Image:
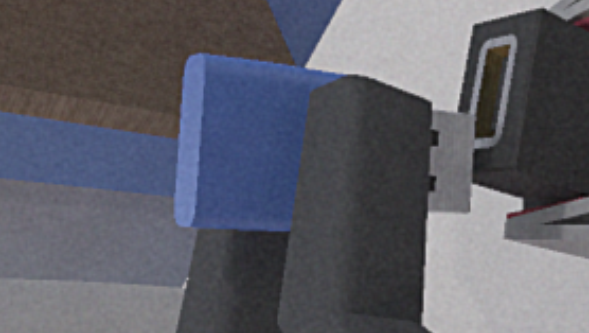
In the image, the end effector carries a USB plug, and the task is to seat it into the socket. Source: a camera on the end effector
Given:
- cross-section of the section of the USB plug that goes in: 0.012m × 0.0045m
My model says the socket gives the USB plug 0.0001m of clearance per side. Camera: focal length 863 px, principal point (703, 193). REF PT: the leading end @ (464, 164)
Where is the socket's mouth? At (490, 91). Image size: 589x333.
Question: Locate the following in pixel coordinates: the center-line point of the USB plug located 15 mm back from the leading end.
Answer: (341, 153)

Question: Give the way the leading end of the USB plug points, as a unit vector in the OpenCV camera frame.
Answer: [0.71, 0.06, 0.71]

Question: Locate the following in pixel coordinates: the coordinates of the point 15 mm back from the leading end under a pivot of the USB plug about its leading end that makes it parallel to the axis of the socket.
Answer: (352, 128)

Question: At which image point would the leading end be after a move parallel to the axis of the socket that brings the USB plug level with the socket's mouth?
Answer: (475, 168)

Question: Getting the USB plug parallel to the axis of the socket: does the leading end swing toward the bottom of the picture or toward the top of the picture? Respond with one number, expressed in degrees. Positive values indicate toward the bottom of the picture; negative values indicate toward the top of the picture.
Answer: 12

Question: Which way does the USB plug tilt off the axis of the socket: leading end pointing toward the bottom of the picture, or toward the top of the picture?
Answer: Up

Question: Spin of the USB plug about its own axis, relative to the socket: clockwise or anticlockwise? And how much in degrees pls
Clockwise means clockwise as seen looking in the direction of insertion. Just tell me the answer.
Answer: 5 degrees clockwise

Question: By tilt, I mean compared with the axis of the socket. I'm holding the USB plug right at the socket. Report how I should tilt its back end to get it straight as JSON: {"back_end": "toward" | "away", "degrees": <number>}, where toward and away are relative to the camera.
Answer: {"back_end": "toward", "degrees": 4}

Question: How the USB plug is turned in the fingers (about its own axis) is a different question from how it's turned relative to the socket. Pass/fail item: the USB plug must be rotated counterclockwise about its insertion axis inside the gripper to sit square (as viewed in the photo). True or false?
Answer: True

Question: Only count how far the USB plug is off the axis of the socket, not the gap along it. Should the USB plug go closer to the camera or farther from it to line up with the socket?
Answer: Farther
